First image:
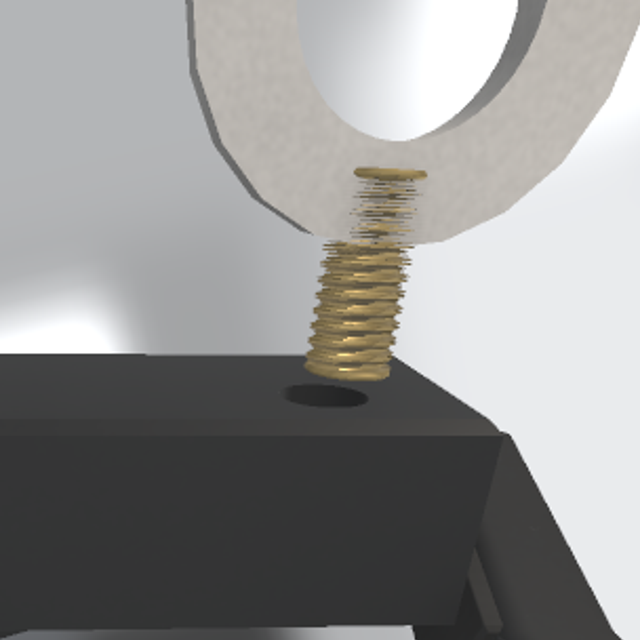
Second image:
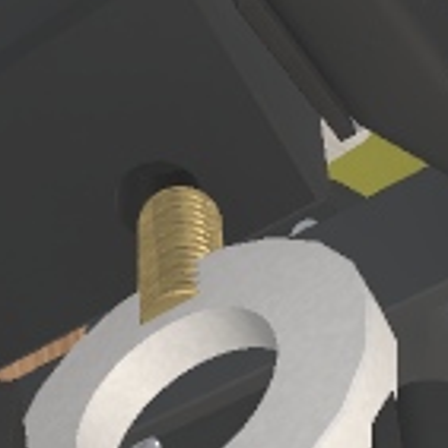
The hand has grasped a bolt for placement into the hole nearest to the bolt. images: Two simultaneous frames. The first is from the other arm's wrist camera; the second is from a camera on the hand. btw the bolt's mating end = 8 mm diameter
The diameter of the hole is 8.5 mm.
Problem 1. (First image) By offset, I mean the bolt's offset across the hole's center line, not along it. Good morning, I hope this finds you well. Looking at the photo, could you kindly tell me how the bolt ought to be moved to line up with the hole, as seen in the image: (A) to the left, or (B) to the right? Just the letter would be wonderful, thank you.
A
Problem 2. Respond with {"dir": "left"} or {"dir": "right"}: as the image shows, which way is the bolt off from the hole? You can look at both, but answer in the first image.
{"dir": "right"}
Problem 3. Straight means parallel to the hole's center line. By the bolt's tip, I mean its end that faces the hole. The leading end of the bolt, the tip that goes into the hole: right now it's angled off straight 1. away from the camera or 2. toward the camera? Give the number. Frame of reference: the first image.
2
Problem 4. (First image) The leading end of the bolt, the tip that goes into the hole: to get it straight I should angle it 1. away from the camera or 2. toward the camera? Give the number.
1
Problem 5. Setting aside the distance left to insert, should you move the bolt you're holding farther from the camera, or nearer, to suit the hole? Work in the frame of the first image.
Farther
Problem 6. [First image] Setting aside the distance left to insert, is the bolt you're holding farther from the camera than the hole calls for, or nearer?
Nearer
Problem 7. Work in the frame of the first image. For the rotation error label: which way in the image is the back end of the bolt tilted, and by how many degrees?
Right, 2°
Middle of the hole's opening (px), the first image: (323, 395)
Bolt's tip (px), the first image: (345, 372)
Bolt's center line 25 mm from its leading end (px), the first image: (405, 35)
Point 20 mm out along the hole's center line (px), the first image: (357, 149)
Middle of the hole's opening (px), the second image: (159, 202)
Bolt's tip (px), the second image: (180, 222)
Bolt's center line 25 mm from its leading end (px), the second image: (188, 397)
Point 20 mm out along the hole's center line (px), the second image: (158, 341)
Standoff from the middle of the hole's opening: 2 mm
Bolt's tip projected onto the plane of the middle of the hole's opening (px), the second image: (179, 207)
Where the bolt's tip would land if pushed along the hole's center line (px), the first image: (341, 399)
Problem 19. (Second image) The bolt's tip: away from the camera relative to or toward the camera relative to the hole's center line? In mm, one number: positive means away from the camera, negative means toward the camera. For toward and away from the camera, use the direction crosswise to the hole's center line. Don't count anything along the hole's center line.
+1
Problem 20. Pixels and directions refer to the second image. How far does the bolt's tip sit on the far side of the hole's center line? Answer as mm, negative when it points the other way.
+1
